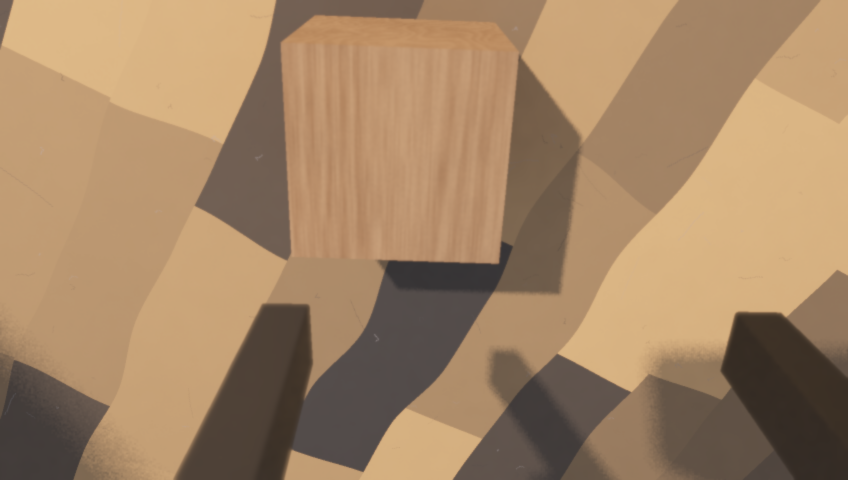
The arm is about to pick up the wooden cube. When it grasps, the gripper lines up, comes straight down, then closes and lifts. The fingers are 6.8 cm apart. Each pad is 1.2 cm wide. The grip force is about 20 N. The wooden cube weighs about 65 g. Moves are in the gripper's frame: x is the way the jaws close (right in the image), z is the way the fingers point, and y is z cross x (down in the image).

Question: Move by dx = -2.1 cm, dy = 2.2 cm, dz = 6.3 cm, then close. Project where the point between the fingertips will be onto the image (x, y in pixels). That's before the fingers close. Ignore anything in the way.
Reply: [400, 273]

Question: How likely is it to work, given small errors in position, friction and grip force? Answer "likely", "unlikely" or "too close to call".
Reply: unlikely

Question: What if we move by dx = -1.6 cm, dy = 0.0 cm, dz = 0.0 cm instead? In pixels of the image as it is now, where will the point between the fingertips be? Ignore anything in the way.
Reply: [424, 337]
